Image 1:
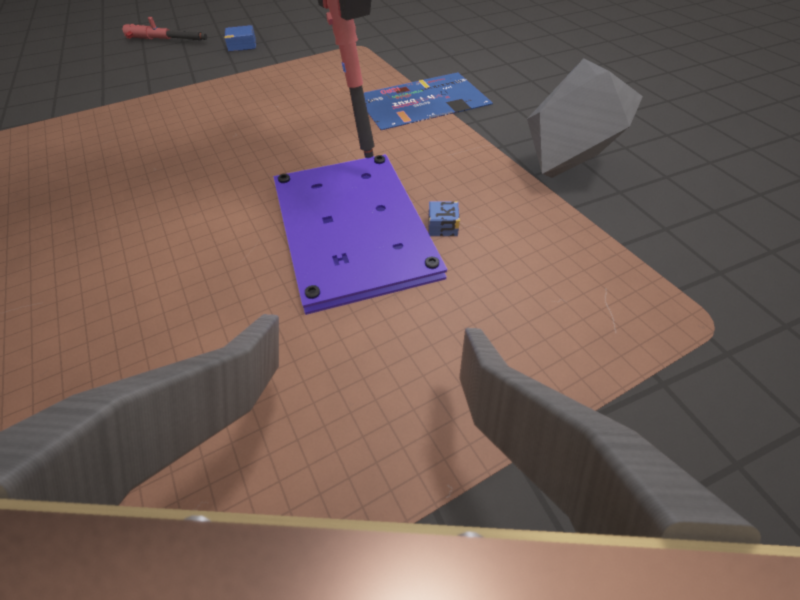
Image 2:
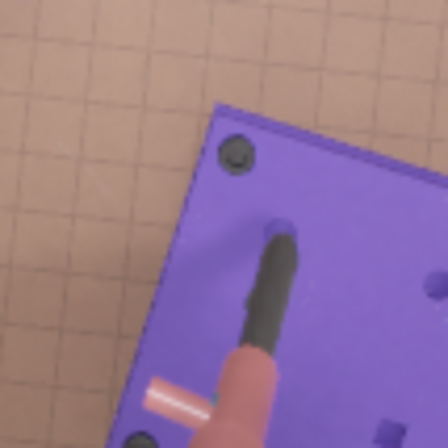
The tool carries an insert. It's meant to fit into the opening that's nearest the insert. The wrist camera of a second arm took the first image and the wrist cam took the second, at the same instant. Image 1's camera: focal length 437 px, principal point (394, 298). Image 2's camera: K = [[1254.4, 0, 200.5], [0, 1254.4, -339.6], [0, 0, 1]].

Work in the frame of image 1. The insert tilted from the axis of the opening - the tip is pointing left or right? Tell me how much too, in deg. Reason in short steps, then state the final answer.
Tip at (369, 156)
50 mm back along its center line: (349, 56)
If it were straight, that would be at (361, 61)
The difference has a component of 11.9 px left
At about 2.13 px/mm, that's 11.9 / 2.13 = 5.6 mm
Its rear end leans asin(5.6 / 50) = 6° that way, so its tip points right
Final answer: Right, 6 degrees
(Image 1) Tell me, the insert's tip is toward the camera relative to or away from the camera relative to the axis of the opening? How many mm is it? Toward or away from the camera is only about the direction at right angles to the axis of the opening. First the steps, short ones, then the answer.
Image 1: tip at (369, 156), opening at (366, 176)
Image 2: tip at (283, 246), opening at (279, 233)
Let g be the gap along the axis, d the offset away from image 1's camera, and s the offset to the right in image 1
s ≈ 2.7 mm
In image 1 it looks 10.3 mm out along the axis: 0.82 g + 0.57 d = 10.3
In image 2 it looks 2.0 mm out along the axis: 0.43 g - 0.55 d - 0.71 s = 2.0
Solving: g = 11.3 mm, d = 1.7 mm
Final answer: Away, 1.7 mm
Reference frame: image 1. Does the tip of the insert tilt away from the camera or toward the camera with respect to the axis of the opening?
Toward
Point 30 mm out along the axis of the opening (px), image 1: (361, 126)
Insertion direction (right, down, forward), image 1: [0.02, 0.63, 0.77]
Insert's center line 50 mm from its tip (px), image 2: (235, 429)
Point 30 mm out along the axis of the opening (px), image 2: (291, 323)
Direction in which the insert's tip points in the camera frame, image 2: [0.19, -0.03, 0.98]
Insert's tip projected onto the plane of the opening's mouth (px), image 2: (279, 216)
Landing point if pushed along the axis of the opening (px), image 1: (370, 173)
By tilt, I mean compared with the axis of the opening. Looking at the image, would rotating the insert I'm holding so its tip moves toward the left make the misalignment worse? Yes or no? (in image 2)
No
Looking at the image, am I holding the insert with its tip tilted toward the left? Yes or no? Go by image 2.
No
